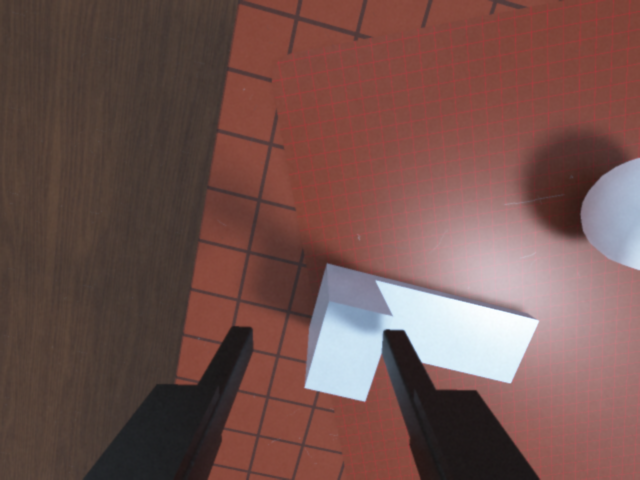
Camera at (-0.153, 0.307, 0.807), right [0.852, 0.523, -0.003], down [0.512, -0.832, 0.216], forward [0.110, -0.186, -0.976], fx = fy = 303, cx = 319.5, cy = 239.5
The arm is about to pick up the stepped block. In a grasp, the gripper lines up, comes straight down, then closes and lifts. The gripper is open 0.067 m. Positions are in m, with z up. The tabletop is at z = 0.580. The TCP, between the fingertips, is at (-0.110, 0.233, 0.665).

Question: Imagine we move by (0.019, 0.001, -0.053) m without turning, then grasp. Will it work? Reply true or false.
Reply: true

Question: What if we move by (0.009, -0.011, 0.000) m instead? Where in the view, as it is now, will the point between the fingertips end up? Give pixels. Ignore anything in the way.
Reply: (321, 364)

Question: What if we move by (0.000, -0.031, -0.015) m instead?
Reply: (290, 367)

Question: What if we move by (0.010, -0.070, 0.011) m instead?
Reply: (265, 462)

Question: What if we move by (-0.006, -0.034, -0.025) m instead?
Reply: (281, 357)

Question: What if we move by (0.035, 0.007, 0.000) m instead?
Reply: (381, 361)

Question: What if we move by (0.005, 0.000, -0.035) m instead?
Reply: (324, 314)

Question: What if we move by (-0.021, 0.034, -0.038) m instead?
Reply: (317, 248)
